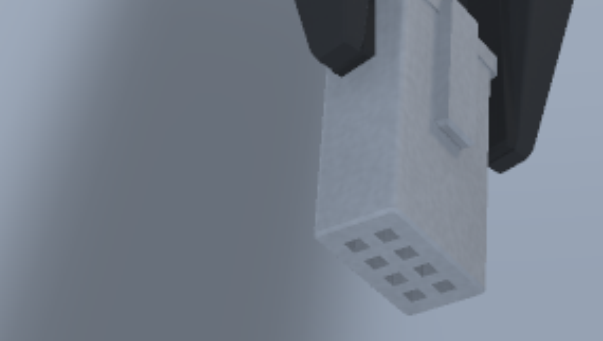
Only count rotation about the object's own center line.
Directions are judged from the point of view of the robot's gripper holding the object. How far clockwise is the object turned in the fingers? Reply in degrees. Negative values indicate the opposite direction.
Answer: -12
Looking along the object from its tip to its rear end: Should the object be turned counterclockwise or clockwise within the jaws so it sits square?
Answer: Counterclockwise
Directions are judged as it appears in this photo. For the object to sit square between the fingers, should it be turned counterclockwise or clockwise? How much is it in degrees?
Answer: Counterclockwise, 12°
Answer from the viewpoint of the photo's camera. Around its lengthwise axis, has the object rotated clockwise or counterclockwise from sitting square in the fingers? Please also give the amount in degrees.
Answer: Clockwise, 12°
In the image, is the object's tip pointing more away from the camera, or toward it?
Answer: Toward
